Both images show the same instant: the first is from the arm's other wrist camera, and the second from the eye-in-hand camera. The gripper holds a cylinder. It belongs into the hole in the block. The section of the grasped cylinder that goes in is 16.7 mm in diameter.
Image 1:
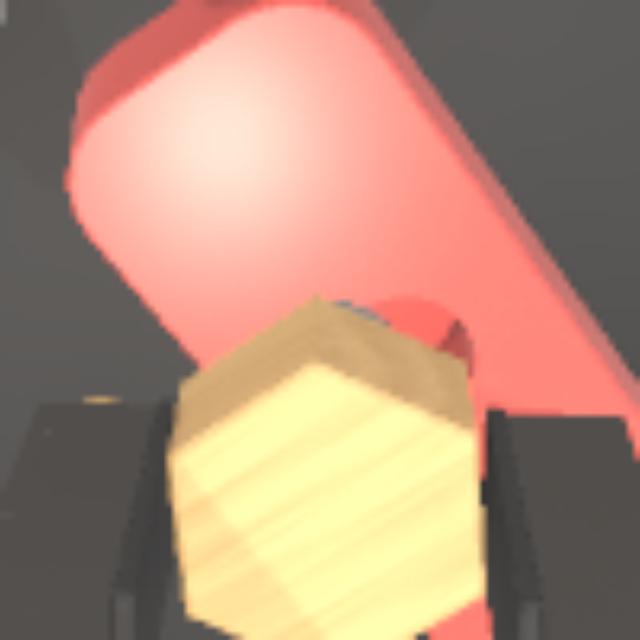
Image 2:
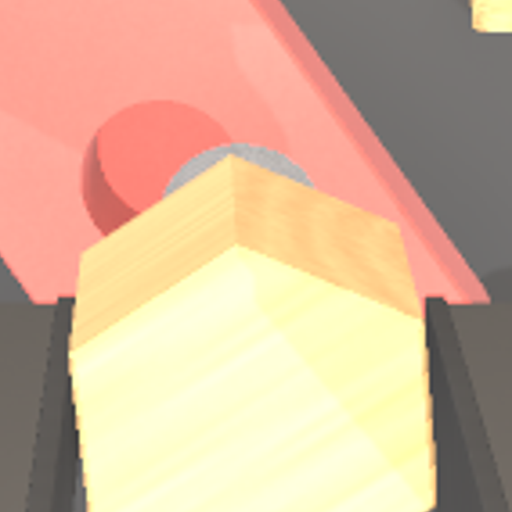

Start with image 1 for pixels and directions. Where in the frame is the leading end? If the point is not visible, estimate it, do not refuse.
[331, 363]
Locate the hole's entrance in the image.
[401, 363]
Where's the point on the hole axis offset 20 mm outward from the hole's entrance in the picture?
[420, 457]
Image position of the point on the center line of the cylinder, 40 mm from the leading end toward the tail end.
[328, 518]
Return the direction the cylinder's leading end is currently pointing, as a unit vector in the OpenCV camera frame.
[0.01, -0.40, 0.92]
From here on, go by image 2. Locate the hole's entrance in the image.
[162, 180]
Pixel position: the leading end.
[239, 211]
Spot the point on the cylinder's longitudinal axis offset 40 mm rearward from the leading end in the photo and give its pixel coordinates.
[254, 418]
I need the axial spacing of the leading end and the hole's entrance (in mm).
3.4 mm
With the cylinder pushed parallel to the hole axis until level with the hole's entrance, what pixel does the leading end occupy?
[241, 202]
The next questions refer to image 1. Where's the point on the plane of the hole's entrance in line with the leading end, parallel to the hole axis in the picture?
[329, 348]
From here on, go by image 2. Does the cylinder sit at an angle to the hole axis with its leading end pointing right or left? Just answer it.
left
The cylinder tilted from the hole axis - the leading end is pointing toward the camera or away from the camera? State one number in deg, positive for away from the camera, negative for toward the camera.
-7
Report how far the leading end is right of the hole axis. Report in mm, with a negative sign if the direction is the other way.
8.6
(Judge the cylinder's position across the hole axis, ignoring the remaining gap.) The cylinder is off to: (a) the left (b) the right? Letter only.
b
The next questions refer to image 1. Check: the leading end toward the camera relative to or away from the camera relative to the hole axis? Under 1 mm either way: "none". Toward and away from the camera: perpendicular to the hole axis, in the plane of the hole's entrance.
toward
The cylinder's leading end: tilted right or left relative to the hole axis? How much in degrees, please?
right, 3°
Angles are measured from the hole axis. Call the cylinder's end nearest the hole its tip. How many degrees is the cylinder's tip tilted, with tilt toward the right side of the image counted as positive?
3°
